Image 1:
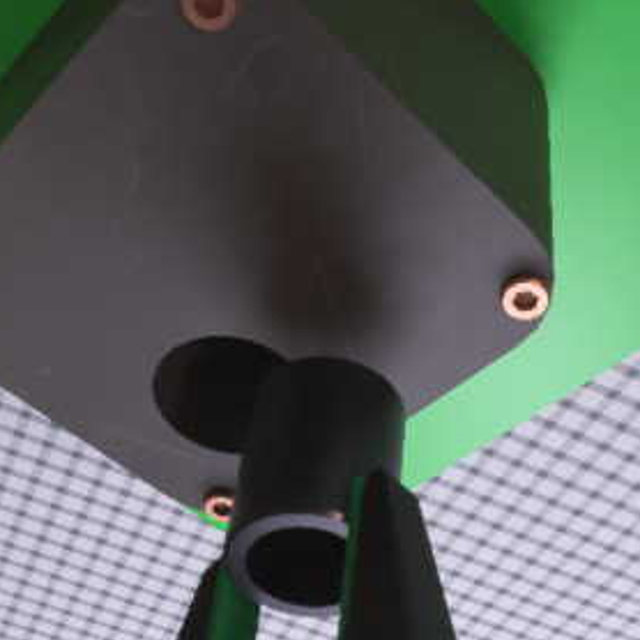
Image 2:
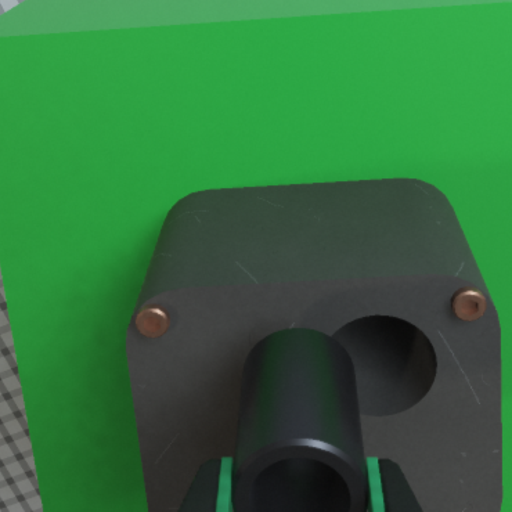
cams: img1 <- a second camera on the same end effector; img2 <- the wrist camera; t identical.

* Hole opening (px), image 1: (231, 398)
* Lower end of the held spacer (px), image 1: (328, 415)
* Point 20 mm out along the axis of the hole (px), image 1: (205, 516)
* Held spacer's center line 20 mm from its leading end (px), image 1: (310, 545)
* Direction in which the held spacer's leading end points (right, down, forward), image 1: [0.09, -0.77, 0.63]
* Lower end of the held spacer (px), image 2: (298, 377)
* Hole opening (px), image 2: (378, 366)
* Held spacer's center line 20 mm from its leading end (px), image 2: (299, 480)
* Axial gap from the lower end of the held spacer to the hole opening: 8.3 mm
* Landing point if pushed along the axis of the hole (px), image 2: (298, 343)
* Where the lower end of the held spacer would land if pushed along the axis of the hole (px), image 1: (335, 368)

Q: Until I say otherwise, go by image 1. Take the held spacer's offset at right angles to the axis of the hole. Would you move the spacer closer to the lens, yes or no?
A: No

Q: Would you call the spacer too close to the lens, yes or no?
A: Yes
